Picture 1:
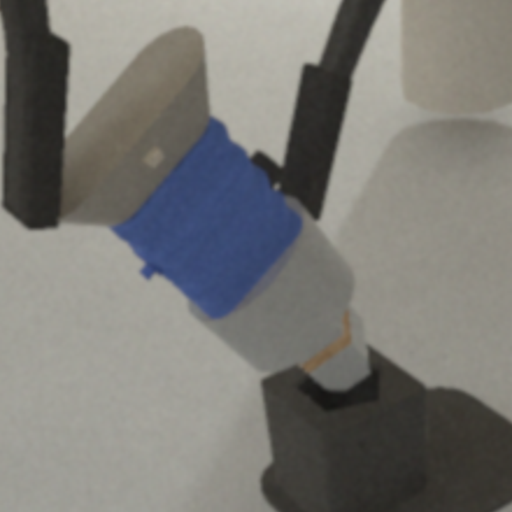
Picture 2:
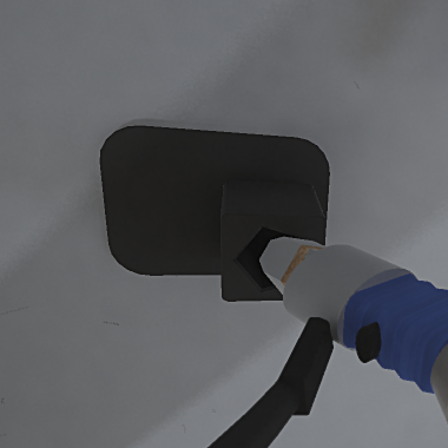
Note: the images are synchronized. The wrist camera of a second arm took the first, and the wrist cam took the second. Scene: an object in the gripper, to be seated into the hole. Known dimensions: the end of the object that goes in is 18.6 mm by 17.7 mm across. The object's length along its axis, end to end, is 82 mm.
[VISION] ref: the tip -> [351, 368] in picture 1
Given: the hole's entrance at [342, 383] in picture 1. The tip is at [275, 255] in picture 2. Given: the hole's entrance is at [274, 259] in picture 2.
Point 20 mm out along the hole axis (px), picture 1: [336, 312]
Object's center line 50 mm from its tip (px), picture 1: [229, 242]
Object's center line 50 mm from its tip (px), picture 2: [395, 316]
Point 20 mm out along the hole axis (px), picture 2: [277, 289]
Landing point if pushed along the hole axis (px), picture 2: [274, 246]
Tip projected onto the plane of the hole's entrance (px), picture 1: [352, 391]
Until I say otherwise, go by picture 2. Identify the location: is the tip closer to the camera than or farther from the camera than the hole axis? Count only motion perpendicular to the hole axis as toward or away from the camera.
Closer
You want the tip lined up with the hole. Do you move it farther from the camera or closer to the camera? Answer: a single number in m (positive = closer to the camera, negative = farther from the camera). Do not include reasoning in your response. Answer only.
-0.0045
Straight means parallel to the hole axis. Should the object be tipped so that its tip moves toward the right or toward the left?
Its tip should move toward the right.
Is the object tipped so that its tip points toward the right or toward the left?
Its tip points toward the left.
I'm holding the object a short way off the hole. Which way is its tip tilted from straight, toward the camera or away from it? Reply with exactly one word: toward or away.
toward
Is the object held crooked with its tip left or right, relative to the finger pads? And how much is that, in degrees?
Left, 51°
